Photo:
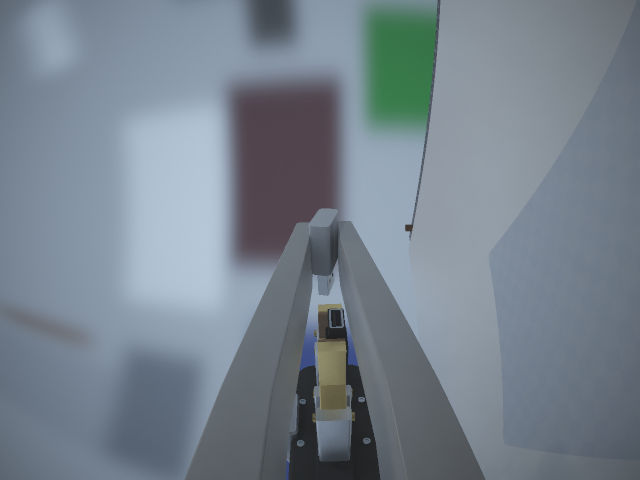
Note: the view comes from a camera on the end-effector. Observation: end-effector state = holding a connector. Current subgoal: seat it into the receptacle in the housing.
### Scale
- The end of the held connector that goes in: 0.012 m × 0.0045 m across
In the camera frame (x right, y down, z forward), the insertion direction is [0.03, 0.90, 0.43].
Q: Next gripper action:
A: Turn the connector 15° anticlockwise, as seen from its back end. Move the connector 4.0 mm to the right and 0.5 mm toward the viewer. Then slide it straight in.
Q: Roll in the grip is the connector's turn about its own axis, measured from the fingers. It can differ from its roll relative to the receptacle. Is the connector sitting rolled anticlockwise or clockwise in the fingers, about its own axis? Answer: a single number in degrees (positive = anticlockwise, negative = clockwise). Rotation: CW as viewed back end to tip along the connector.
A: -15
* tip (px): (326, 287)
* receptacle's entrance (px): (336, 318)
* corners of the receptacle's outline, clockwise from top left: (330, 310), (340, 309), (342, 326), (331, 327)
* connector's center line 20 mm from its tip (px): (325, 247)
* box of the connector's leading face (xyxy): [318, 279, 334, 296]
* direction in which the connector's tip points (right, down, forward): [0.04, 0.90, 0.43]
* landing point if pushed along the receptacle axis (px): (327, 317)
